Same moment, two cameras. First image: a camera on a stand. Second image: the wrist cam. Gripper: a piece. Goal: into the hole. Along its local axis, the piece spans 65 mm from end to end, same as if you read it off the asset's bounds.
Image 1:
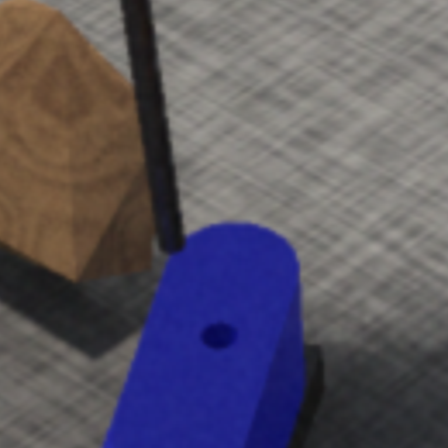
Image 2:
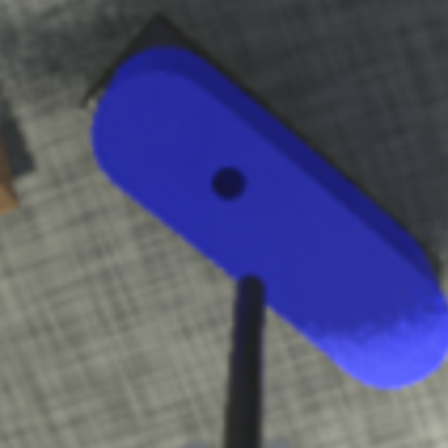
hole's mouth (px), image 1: (219, 335)
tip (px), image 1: (171, 243)
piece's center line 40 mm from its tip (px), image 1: (142, 46)
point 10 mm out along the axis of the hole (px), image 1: (216, 291)
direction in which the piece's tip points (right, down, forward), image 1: [0.12, 0.62, 0.77]
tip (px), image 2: (250, 288)
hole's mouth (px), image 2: (229, 184)
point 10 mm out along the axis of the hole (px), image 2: (229, 201)
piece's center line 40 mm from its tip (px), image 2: (243, 428)
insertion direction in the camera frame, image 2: [0.02, -0.50, 0.87]
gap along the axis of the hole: 27.2 mm
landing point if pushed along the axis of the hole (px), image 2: (246, 230)
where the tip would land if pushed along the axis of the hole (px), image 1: (181, 365)

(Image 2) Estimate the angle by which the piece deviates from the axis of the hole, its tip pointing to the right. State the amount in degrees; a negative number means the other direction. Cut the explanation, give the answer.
2

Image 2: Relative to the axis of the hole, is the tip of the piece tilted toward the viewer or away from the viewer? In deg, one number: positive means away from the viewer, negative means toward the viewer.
-2

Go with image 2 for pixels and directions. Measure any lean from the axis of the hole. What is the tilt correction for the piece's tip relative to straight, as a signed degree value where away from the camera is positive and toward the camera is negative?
+2°

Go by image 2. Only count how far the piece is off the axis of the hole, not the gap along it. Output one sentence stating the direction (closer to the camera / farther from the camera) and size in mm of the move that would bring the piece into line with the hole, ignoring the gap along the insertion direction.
Move it 7.9 mm closer to the camera.
